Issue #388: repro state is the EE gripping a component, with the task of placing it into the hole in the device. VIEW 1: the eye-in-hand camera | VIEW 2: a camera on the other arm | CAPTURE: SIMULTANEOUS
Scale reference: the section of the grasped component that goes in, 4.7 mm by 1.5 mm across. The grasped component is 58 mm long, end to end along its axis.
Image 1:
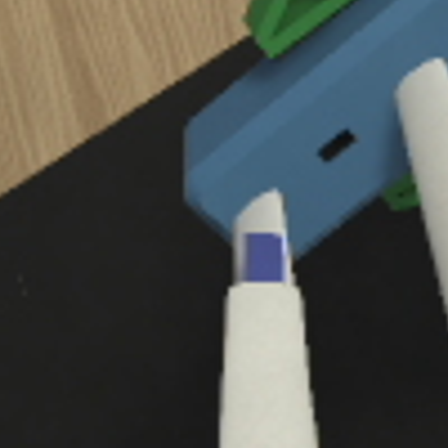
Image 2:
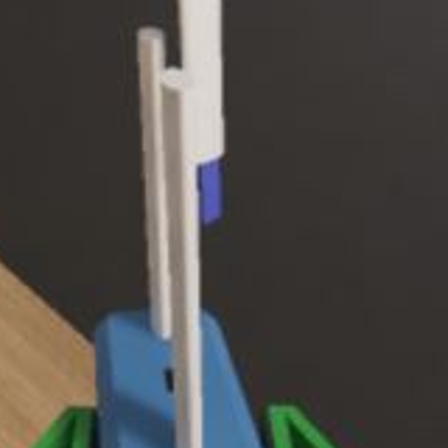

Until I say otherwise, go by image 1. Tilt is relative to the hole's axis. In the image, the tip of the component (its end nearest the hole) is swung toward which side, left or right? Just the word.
right
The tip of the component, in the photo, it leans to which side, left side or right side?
right
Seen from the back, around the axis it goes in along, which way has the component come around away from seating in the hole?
Clockwise
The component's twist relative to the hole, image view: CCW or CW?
CW
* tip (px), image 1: [263, 238]
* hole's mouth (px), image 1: [336, 145]
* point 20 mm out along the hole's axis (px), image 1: [353, 233]
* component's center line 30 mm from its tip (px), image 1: [266, 427]
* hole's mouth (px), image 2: [173, 379]
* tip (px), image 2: [208, 219]
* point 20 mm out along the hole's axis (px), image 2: [169, 248]
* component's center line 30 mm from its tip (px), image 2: [200, 25]
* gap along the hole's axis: 20.1 mm
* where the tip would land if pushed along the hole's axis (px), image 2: [211, 342]
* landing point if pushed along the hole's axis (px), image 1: [255, 149]
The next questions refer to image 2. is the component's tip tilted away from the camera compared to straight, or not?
no
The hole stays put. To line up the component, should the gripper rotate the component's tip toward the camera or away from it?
Rotate the tip 3° away from the camera.
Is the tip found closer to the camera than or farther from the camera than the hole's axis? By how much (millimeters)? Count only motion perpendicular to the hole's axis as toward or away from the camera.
farther, 9.4 mm
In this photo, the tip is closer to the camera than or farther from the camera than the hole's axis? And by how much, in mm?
farther, 9.4 mm
